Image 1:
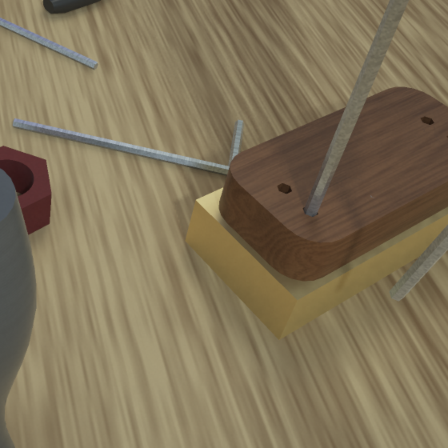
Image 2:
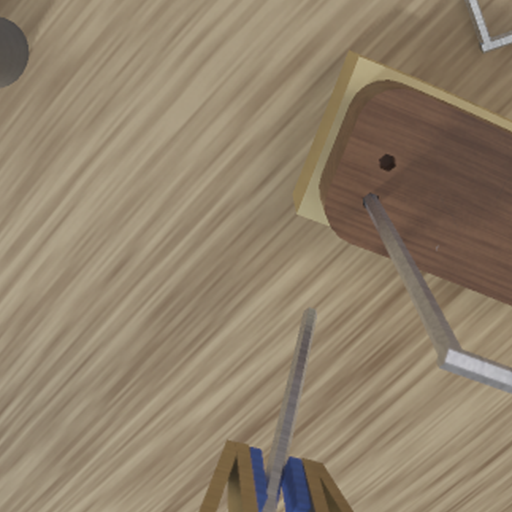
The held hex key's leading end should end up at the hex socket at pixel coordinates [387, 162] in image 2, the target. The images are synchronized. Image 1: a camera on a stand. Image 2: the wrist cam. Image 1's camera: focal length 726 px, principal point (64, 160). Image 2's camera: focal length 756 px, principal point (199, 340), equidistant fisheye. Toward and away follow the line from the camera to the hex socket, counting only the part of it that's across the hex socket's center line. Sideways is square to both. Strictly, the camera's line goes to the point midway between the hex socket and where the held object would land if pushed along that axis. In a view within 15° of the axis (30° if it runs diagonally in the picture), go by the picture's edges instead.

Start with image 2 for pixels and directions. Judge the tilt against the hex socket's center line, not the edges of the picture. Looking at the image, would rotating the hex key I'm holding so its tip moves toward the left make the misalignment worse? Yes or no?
No
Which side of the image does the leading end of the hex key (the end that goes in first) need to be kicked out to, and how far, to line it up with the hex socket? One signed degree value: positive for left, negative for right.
11°
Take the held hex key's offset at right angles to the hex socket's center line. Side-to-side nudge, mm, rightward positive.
28 mm
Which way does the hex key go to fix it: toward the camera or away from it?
Toward the camera, 27 mm.
